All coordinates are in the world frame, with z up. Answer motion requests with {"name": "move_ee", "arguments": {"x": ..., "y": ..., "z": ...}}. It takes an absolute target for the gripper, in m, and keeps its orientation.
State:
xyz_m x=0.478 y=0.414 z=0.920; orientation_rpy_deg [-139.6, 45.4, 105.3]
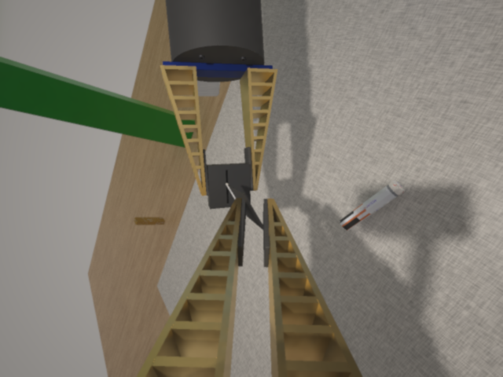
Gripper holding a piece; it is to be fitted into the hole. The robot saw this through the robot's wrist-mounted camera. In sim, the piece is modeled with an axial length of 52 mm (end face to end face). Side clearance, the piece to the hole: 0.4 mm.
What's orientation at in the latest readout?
[-139.6, 45.4, 105.3]
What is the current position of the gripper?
x=0.478 y=0.414 z=0.920
